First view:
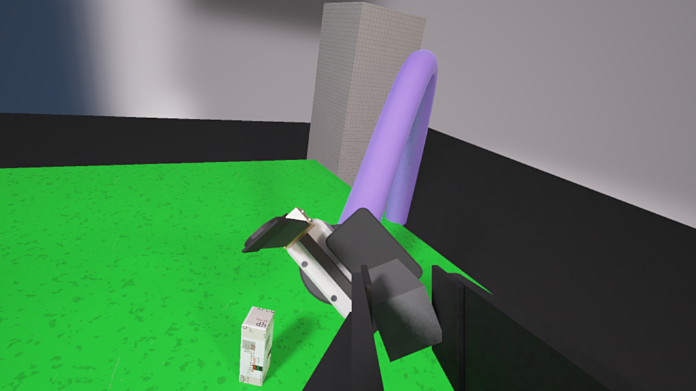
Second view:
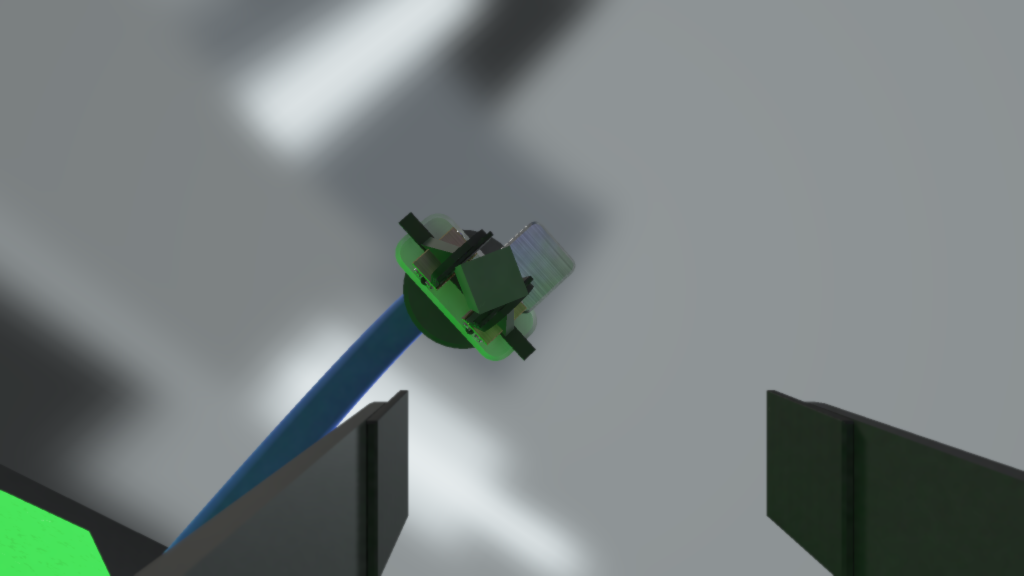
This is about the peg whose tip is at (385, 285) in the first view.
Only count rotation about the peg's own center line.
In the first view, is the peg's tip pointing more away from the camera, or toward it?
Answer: Away
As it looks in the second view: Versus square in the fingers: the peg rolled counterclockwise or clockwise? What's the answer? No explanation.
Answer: Clockwise
